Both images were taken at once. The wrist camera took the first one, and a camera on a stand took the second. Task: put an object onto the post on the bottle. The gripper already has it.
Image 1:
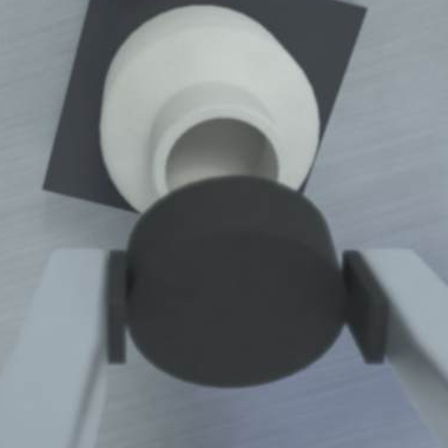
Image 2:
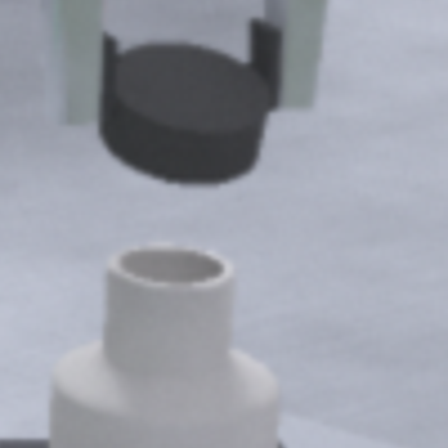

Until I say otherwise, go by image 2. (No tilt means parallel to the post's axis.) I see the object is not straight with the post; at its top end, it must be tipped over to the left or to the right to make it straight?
It must be tipped to the left.

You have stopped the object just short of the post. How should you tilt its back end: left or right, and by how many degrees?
Left, 7°

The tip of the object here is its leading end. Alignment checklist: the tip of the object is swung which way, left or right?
left

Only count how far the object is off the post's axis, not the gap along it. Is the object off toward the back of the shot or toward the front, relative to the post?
Toward the front

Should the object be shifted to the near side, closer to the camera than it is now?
No

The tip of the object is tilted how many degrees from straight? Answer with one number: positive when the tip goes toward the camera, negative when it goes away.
-16°
